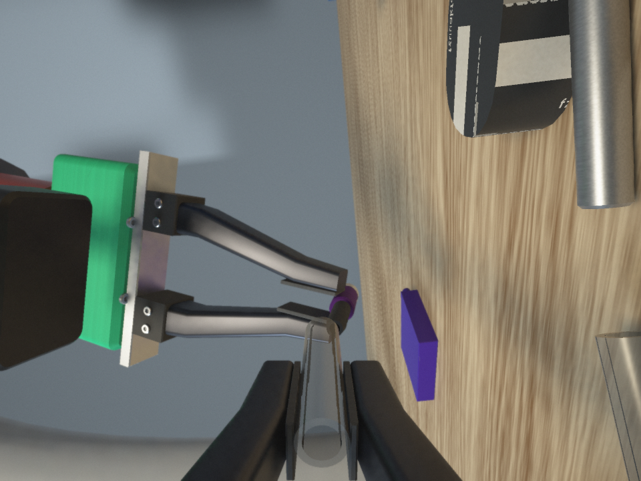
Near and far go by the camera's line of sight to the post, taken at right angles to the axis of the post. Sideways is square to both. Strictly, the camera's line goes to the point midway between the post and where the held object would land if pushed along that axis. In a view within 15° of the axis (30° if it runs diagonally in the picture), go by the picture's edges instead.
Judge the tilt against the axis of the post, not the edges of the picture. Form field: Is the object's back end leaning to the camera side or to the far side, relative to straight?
The back end leans 2° to the far side.

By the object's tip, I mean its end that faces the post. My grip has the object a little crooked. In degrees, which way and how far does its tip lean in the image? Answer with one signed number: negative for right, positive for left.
10°

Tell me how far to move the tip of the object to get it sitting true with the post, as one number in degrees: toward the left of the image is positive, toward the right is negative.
-10°

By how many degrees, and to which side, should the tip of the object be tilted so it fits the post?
10° to the right

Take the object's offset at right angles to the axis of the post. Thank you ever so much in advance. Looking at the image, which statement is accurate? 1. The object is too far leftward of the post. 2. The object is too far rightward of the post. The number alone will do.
1

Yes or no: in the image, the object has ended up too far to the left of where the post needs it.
Yes

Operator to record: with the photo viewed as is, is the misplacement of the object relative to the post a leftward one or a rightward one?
Leftward
